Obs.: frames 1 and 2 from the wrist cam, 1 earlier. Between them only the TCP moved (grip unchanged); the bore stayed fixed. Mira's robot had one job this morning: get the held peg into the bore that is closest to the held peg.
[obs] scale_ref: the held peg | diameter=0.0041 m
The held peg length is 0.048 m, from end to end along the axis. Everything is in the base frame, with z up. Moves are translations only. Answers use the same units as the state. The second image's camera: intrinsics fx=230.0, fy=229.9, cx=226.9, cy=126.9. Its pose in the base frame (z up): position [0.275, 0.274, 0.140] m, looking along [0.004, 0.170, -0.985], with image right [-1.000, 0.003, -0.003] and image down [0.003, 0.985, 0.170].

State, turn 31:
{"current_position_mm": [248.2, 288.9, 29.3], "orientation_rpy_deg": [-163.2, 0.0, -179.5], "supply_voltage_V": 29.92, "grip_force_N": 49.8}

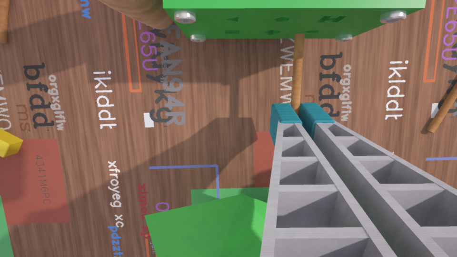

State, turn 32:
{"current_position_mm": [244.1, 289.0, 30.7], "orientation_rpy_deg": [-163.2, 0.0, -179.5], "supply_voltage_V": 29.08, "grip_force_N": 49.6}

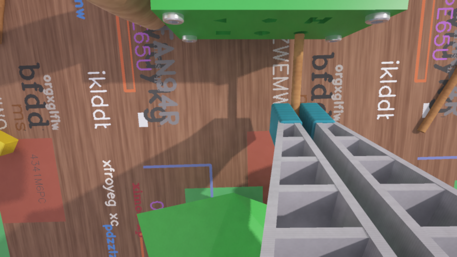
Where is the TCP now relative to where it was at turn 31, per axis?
[-4.1, 0.1, 1.4]
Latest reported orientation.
[-163.2, 0.0, -179.5]
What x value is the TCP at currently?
244.1
